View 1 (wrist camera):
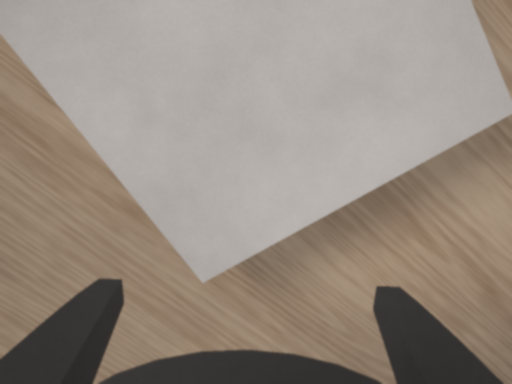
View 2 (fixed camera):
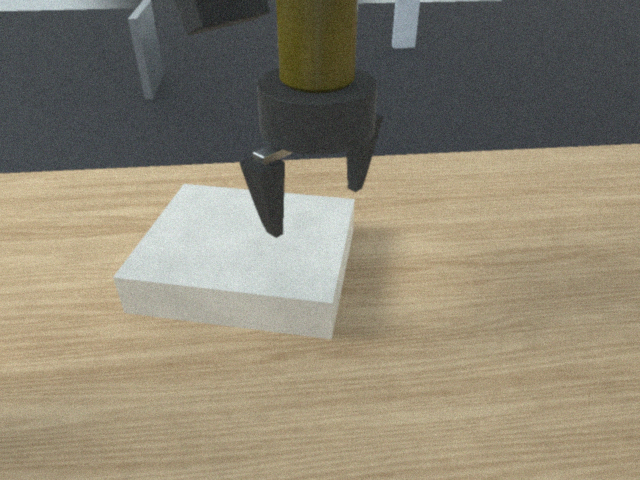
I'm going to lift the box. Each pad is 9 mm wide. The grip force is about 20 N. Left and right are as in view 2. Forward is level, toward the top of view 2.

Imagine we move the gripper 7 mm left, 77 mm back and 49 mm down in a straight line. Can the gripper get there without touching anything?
Yes.
